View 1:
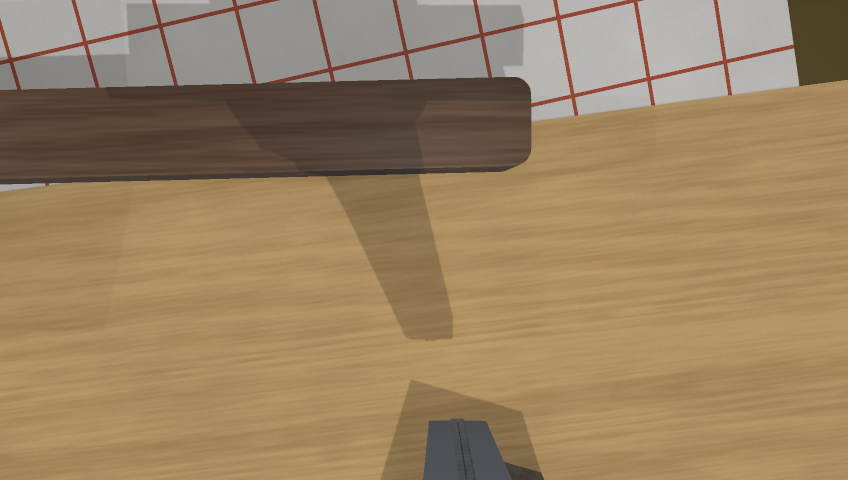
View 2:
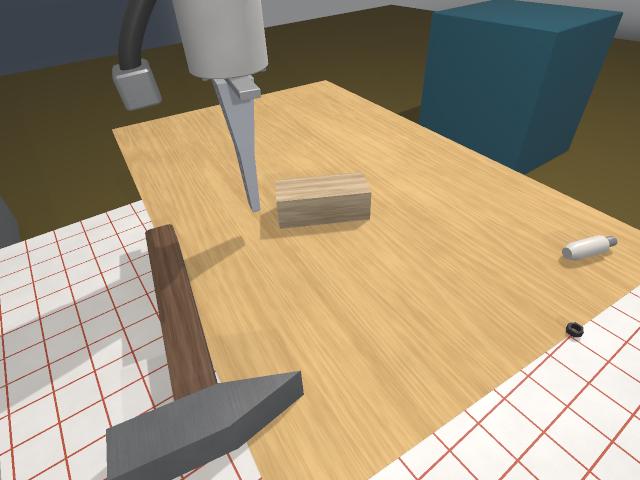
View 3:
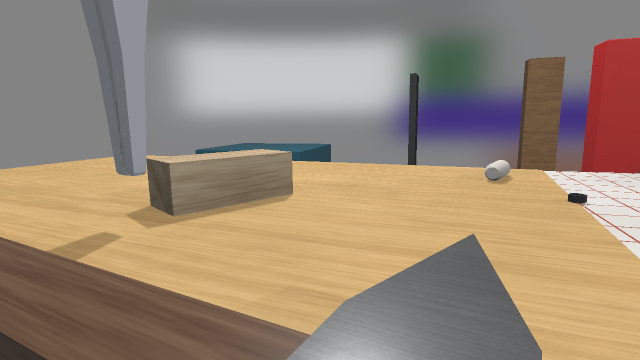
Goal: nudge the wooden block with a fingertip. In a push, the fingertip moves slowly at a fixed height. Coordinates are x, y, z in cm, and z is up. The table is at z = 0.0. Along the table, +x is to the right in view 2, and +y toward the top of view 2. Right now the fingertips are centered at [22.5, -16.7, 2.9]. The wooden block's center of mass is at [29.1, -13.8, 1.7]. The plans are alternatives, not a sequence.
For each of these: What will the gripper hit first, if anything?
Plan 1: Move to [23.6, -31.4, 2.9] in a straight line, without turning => Nothing
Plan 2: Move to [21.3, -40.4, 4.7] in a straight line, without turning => Nothing
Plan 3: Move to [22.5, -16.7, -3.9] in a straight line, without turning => The table
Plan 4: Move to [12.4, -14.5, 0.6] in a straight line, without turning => Nothing
